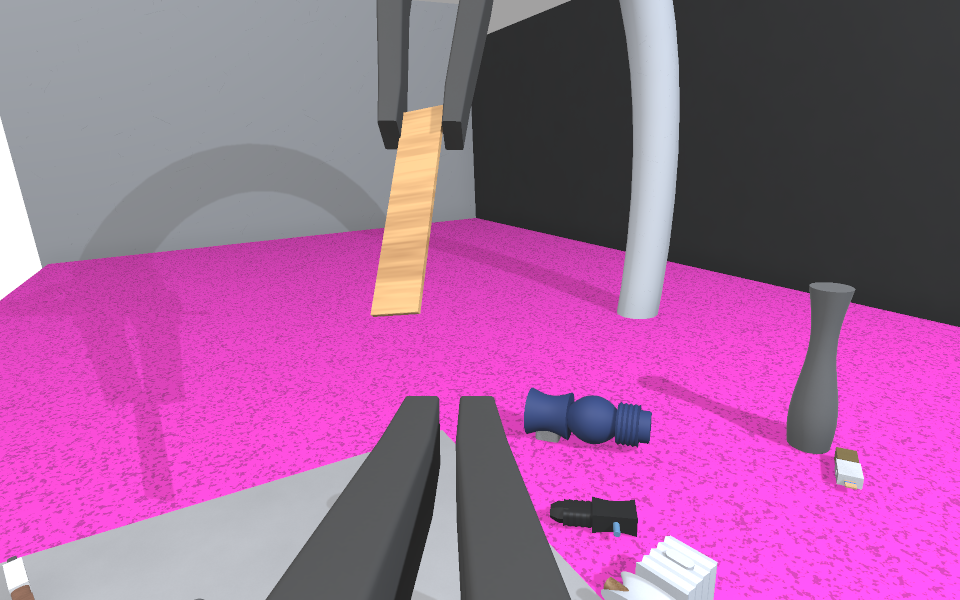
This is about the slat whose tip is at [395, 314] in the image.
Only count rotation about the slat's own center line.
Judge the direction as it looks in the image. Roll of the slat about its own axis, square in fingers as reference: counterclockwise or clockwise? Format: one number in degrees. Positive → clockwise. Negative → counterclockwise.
-18

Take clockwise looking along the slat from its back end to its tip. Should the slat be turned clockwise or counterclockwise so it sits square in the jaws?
counterclockwise

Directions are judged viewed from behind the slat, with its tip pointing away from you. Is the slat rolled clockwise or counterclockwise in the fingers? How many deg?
clockwise, 18°

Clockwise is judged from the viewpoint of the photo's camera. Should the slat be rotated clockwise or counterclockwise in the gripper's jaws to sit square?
clockwise
